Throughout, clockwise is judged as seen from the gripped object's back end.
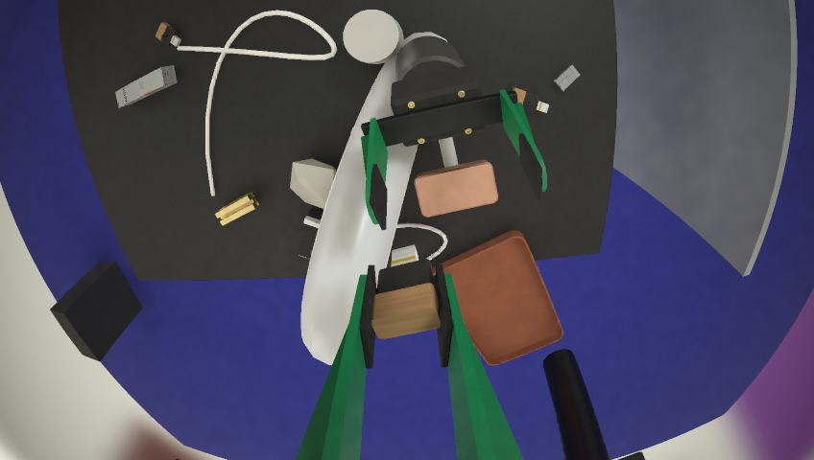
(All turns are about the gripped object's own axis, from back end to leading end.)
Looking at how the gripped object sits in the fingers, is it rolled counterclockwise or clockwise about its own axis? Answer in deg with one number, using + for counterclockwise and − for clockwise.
15
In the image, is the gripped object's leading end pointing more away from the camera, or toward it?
away
